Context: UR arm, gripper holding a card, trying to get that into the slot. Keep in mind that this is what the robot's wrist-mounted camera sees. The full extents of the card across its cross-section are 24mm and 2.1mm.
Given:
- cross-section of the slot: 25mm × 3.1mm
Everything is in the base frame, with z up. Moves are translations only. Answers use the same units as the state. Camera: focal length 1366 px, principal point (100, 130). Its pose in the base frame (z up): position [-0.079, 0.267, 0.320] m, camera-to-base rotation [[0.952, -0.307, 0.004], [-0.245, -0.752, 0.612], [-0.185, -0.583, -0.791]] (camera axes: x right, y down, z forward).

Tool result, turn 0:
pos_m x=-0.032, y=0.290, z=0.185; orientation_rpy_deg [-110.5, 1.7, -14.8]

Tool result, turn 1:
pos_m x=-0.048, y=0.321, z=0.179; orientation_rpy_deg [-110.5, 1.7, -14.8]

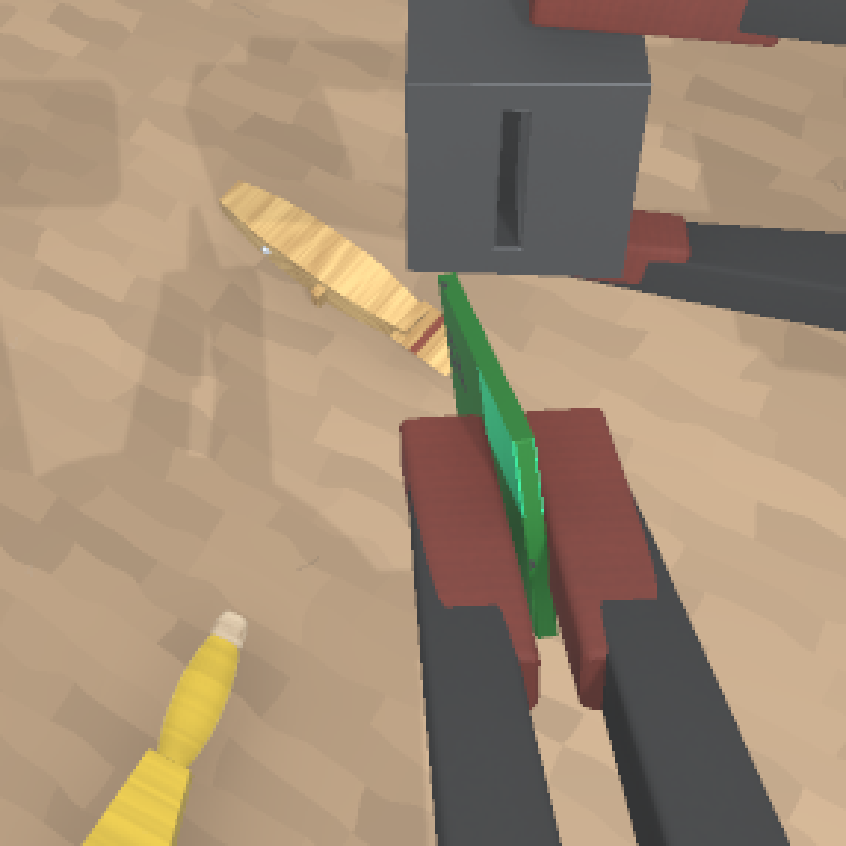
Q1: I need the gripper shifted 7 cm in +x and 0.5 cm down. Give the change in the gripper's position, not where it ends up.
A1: x=0.070, y=0.000, z=-0.005
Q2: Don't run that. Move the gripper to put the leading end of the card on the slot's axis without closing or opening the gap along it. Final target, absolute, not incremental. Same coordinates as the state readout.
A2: x=-0.042, y=0.318, z=0.179
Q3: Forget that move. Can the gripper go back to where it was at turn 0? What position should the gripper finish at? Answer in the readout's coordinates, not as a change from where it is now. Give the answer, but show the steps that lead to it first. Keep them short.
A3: Now at x=-0.048, y=0.321, z=0.179
Move by x=0.016, y=-0.031, z=0.006
x: -0.048 + 0.016 = -0.032
y: 0.321 - 0.031 = 0.290
z: 0.179 + 0.006 = 0.185
Answer: x=-0.032, y=0.290, z=0.185
